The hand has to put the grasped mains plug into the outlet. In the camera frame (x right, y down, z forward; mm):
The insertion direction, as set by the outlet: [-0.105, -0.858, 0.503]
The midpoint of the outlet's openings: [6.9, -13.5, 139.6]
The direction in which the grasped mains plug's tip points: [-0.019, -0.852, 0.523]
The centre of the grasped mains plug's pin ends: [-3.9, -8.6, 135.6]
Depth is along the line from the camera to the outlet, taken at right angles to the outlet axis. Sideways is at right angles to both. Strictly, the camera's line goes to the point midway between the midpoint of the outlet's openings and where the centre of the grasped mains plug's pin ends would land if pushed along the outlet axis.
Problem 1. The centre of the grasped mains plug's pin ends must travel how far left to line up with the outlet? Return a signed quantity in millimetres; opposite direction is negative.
-11.3
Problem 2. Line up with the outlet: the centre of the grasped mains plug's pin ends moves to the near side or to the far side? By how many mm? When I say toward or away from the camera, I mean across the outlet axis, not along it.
1.9 mm to the far side
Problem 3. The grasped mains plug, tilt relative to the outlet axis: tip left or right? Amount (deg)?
5 degrees right
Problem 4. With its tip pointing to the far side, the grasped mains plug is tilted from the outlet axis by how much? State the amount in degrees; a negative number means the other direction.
+2
